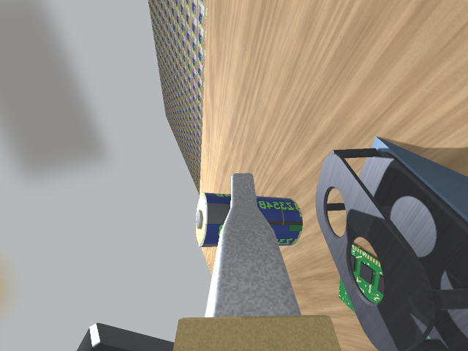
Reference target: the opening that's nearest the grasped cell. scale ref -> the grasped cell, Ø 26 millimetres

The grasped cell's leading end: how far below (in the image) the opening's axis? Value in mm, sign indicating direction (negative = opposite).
4.1
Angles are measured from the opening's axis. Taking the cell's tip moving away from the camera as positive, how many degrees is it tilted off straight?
21.2°
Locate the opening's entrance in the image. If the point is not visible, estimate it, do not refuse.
(333, 212)
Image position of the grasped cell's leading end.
(288, 221)
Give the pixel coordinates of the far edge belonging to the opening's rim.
(324, 212)
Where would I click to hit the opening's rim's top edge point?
(330, 188)
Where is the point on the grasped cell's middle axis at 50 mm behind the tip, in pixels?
(200, 219)
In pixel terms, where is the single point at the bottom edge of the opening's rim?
(336, 236)
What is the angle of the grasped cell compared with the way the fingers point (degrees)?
77.1°
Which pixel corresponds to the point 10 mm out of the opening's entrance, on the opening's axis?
(315, 212)
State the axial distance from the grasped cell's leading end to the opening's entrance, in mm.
24.8 mm
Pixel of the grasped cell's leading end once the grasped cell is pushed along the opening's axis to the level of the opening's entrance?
(333, 219)
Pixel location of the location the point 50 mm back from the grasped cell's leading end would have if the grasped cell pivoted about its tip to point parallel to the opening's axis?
(199, 225)
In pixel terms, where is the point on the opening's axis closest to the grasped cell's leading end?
(288, 213)
